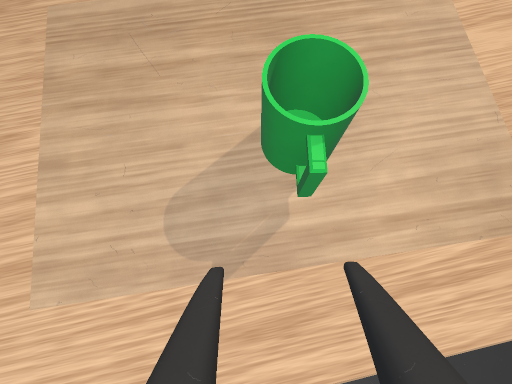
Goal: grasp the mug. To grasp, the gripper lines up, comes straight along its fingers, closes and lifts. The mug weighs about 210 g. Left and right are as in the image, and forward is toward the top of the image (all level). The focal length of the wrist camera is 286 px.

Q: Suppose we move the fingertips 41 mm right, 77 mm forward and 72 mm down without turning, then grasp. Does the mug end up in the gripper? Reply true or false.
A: true

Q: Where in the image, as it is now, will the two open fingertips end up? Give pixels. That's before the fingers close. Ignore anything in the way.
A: (297, 157) and (363, 155)

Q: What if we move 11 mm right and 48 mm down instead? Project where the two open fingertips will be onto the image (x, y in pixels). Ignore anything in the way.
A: (253, 270) and (338, 267)

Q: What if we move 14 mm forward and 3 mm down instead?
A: (225, 235) and (338, 231)
